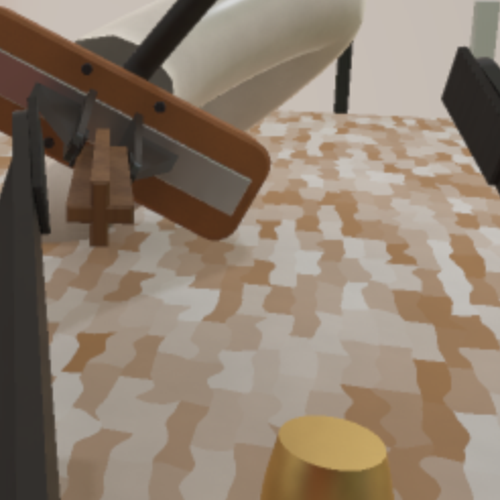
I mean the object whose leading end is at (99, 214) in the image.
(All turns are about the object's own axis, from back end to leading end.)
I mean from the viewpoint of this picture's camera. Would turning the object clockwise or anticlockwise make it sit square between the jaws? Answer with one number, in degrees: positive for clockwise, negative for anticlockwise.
27
